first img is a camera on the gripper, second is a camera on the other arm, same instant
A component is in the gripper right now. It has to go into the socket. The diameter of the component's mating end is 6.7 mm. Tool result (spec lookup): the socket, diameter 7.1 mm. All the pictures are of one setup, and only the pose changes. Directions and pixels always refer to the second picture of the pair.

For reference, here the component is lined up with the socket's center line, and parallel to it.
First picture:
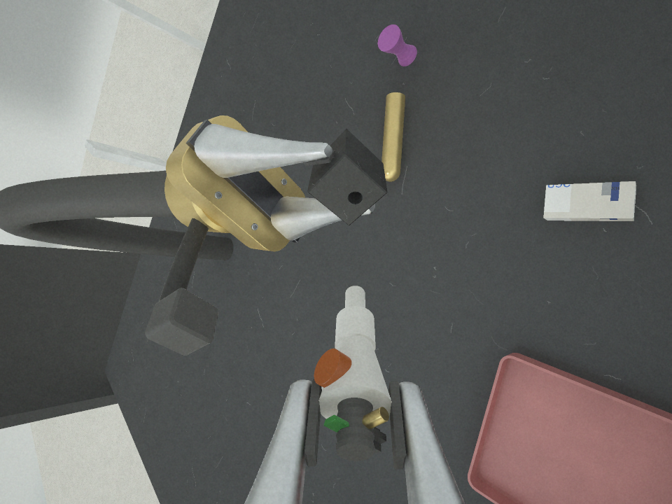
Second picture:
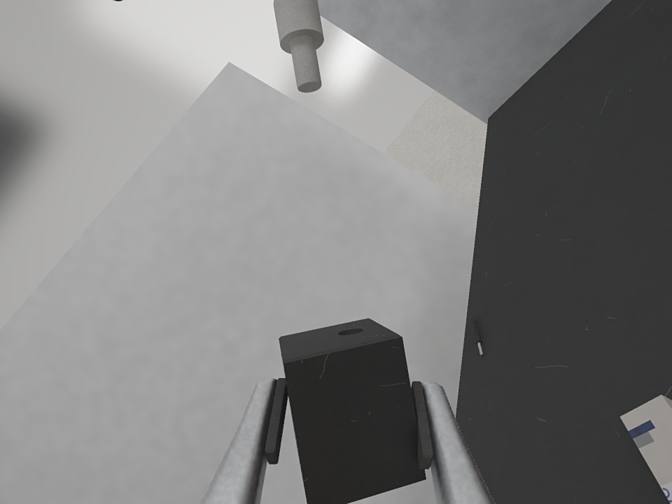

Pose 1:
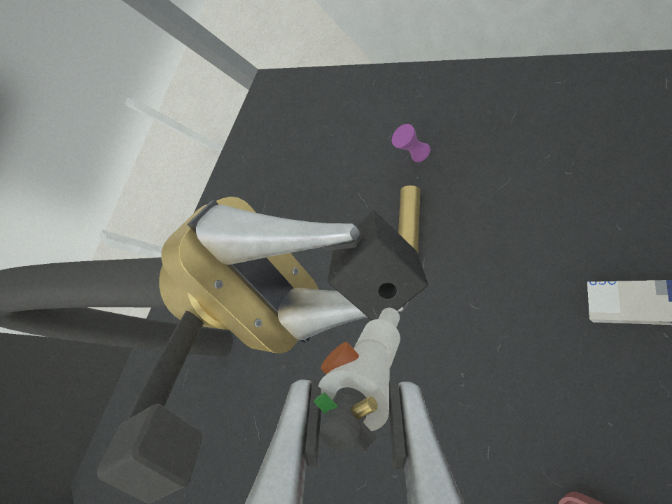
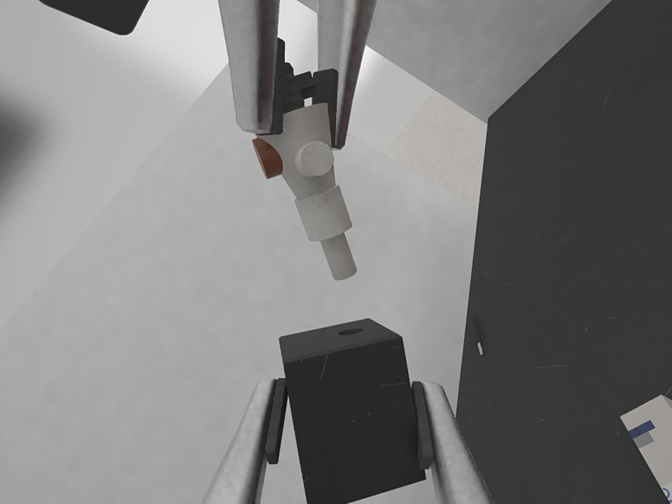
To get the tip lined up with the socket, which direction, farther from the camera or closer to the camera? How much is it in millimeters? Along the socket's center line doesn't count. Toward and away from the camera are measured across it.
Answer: farther, 0.7 mm
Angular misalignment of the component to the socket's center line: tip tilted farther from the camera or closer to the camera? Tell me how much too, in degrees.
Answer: farther, 15°

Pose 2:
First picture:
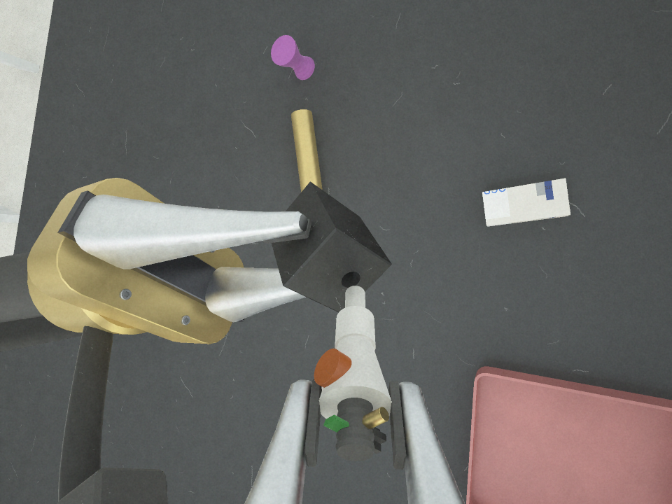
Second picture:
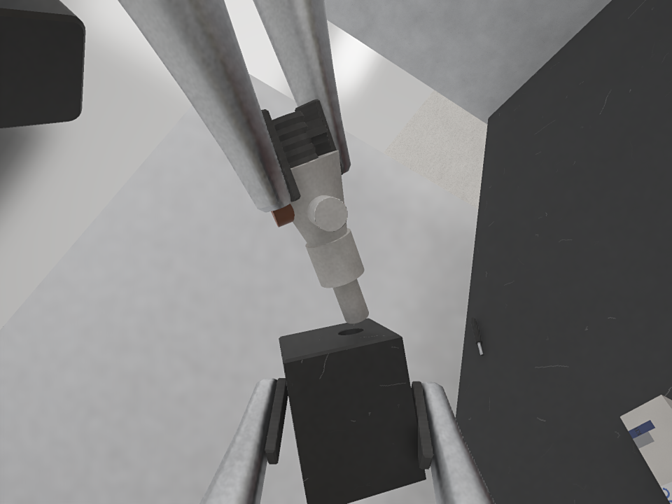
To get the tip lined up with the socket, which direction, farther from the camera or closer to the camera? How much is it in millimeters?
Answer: farther, 1.3 mm
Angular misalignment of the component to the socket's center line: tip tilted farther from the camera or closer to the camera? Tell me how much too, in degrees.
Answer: farther, 16°

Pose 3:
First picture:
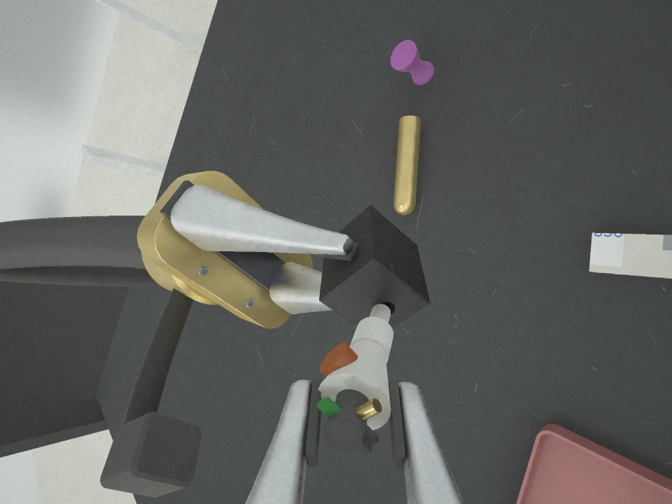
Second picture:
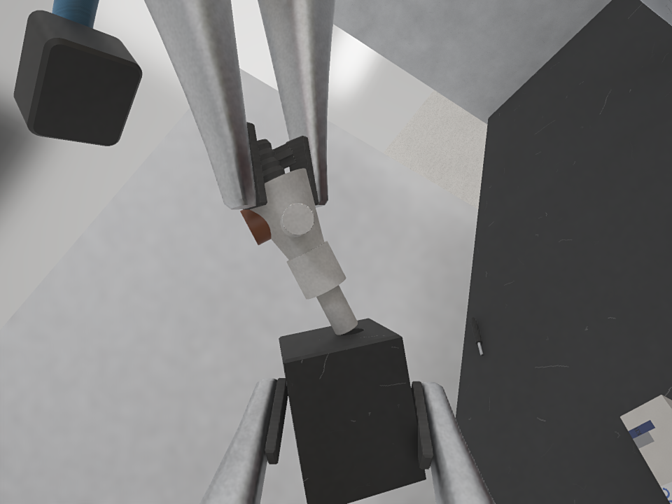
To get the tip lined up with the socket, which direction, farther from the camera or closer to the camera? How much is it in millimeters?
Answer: farther, 1.2 mm
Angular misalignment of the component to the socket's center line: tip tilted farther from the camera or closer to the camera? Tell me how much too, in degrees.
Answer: farther, 4°

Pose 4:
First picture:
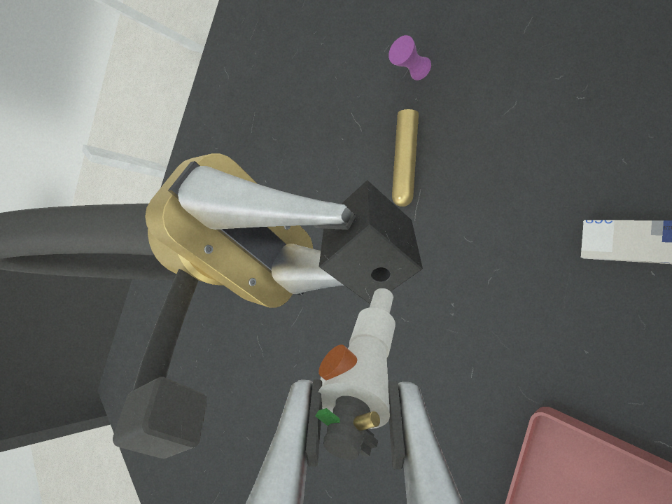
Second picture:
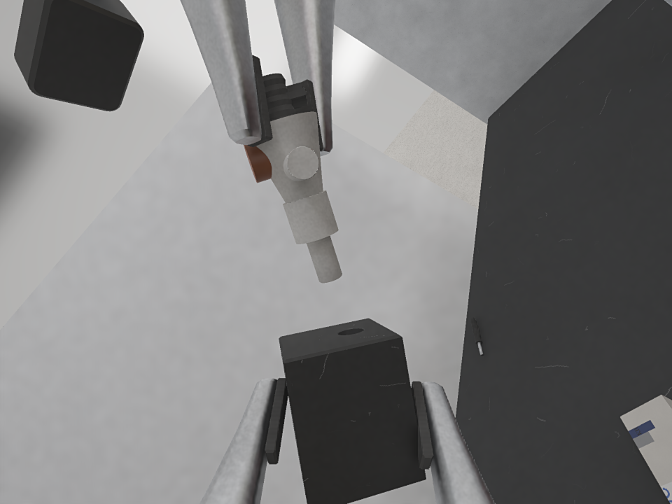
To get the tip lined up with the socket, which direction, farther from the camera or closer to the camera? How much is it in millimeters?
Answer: closer, 2.0 mm
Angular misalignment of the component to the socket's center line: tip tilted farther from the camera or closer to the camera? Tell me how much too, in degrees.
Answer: farther, 12°
